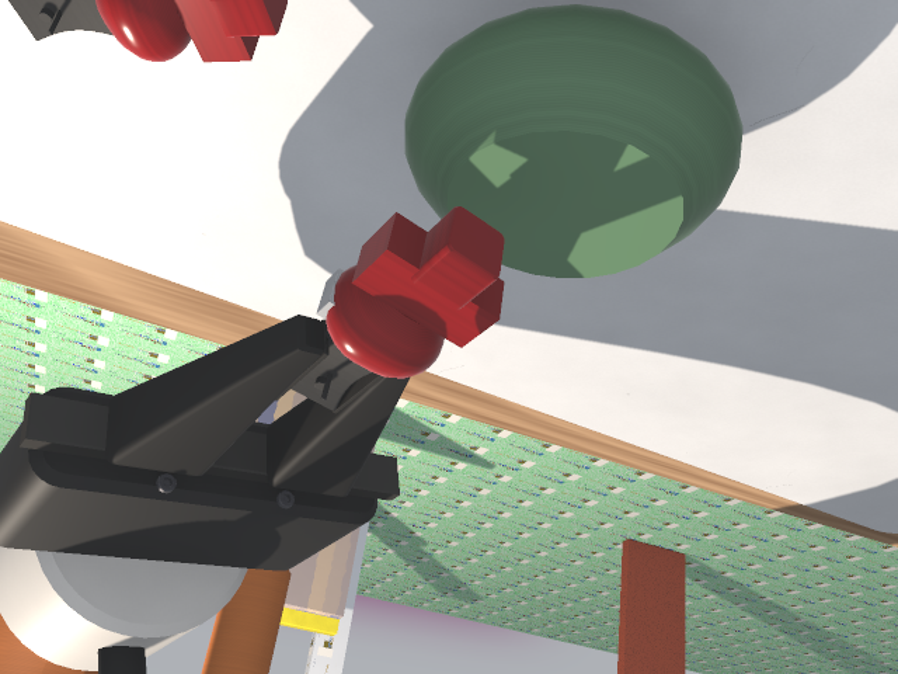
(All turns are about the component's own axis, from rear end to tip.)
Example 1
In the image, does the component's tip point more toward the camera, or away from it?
Toward
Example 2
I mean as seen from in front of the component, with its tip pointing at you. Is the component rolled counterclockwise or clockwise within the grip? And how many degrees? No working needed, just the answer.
17 degrees clockwise
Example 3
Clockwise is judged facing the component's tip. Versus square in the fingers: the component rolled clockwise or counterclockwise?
Clockwise
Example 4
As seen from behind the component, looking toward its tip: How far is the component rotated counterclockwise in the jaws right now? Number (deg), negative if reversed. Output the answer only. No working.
17
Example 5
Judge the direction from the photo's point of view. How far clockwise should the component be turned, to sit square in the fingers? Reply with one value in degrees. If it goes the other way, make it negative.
-17
